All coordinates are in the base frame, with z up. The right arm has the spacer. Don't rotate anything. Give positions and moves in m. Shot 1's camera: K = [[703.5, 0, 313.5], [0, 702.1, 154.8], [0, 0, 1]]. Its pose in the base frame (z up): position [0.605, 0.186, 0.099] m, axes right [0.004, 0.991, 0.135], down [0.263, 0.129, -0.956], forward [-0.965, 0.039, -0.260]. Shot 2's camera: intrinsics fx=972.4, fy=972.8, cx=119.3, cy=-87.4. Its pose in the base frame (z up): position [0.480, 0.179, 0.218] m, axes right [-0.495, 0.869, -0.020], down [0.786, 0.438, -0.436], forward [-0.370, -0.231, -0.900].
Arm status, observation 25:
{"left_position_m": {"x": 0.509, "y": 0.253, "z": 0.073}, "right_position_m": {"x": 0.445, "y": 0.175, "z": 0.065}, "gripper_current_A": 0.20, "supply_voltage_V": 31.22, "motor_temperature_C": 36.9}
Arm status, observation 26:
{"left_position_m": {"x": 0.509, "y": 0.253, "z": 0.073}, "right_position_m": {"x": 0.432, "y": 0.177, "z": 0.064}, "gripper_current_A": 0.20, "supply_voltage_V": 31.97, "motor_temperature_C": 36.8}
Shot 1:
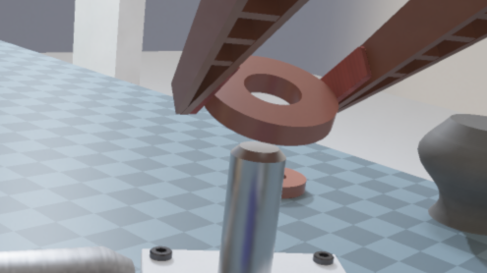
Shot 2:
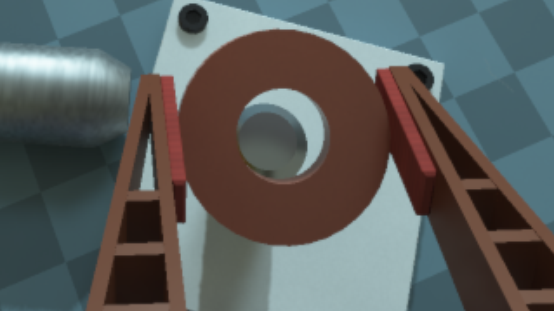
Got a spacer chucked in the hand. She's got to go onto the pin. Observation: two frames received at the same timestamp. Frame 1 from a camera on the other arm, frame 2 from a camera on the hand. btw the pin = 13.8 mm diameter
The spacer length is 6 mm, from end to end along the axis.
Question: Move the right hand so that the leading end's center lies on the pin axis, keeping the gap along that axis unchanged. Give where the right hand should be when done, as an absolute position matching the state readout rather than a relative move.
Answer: {"x": 0.431, "y": 0.176, "z": 0.064}
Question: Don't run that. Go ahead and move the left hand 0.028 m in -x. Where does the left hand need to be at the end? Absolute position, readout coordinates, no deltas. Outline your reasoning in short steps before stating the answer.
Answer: Now at {"x": 0.509, "y": 0.253, "z": 0.073}
Move by {"x": -0.028, "y": 0.000, "z": 0.000}
x: 0.509 - 0.028 = 0.481
y: 0.253 + 0.000 = 0.253
z: 0.073 + 0.000 = 0.073
=> {"x": 0.481, "y": 0.253, "z": 0.073}
